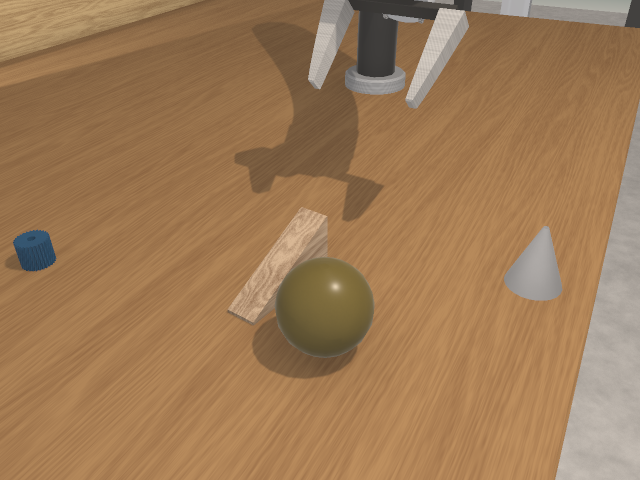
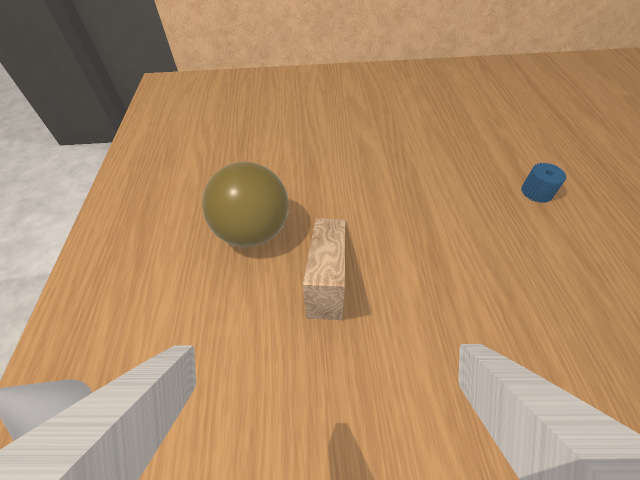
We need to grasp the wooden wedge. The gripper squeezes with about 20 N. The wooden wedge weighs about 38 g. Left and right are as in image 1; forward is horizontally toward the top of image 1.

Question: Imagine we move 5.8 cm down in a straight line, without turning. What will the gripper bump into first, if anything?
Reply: Nothing
